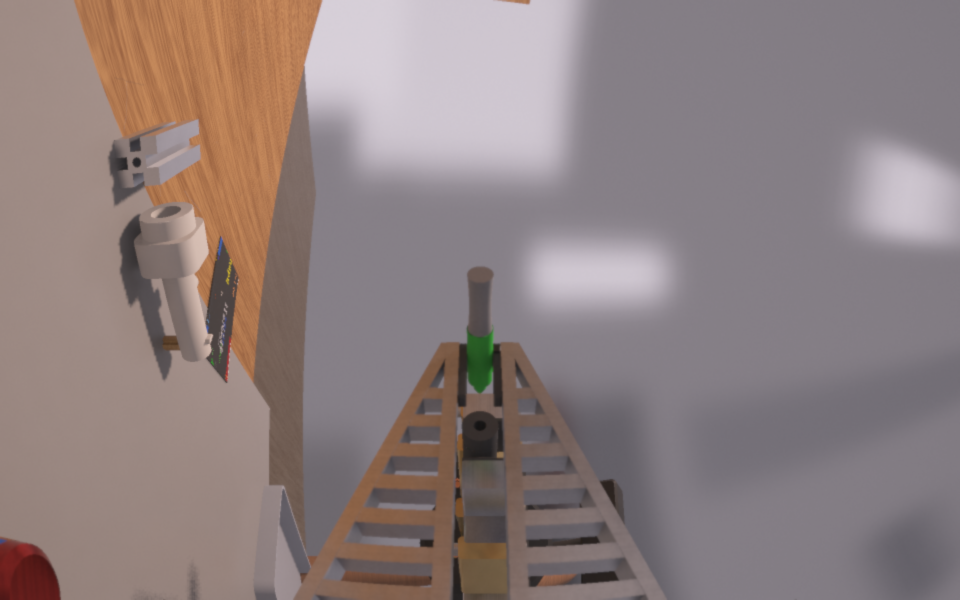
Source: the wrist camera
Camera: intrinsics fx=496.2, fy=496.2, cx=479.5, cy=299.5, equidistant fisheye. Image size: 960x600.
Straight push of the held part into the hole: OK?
Yes. It's lined up and straight, so slide it straight in.
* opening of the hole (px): (480, 425)
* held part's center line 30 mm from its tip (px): (480, 308)
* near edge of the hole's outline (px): (480, 430)
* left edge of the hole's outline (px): (473, 425)
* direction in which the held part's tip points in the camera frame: [0.00, 0.76, 0.65]
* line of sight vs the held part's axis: 38.7°
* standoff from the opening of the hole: 16.4 mm
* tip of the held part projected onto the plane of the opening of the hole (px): (479, 425)
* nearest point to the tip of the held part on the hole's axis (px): (480, 391)
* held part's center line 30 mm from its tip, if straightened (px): (479, 308)
